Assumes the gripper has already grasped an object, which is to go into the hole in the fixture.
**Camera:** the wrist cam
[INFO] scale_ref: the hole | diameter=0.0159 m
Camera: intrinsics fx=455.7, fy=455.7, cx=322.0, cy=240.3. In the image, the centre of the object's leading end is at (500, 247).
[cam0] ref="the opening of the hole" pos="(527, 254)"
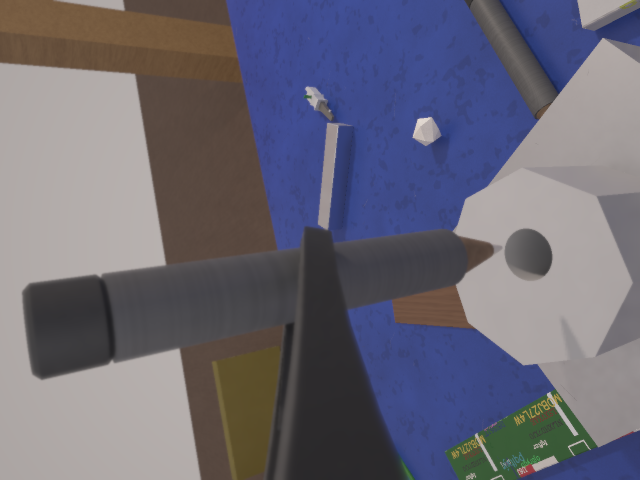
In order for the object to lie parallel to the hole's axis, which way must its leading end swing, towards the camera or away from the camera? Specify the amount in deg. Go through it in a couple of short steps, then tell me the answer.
If it were straight, the object would be seen about 38° from end-on
It's seen about 37° from end-on
Its back end leans 38 - 37 = 1° towards the camera, so its leading end points away from the camera
Final answer: 1° towards
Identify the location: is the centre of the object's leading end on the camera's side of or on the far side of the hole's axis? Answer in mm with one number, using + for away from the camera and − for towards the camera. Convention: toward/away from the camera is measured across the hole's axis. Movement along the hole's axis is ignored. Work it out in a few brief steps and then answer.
Leading end at (500, 247), hole at (527, 254)
Gap along the axis ≈ 15.4 mm
Pushed straight in, it lands at (534, 241)
Its miss has a component of 9.7 px towards the camera
Scale that way ≈ 3.02 px/mm
Offset = 9.7 / 3.02 = 3.2 mm
Final answer: -3.2
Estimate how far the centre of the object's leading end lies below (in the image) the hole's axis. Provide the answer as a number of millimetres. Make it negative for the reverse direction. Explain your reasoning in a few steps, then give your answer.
Leading end at (500, 247), hole at (527, 254)
Gap along the axis ≈ 15.4 mm
Pushed straight in, it lands at (534, 241)
Its miss has a component of 11.4 px up in the image
Scale that way ≈ 3.39 px/mm
Offset = 11.4 / 3.39 = 3.4 mm
Final answer: -3.4
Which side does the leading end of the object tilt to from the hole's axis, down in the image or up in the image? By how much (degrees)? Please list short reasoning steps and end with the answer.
Leading end at (500, 247)
50 mm back along its center line: (354, 273)
If it were straight, that would be at (352, 272)
The difference has a component of 2.1 px down in the image
At about 4.56 px/mm, that's 2.1 / 4.56 = 0.5 mm
Its back end leans asin(0.5 / 50) = 1° that way, so its leading end points up in the image
Final answer: 1° up
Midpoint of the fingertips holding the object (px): (306, 273)
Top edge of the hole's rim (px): (521, 229)
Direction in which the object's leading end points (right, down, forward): [0.85, -0.11, 0.52]
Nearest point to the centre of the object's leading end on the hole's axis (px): (493, 261)
